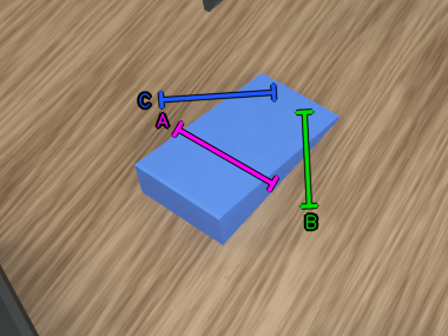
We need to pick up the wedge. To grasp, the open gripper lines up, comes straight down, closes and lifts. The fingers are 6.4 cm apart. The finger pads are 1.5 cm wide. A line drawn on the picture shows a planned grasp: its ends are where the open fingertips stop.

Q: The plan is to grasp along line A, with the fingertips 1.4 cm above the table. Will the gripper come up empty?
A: No.
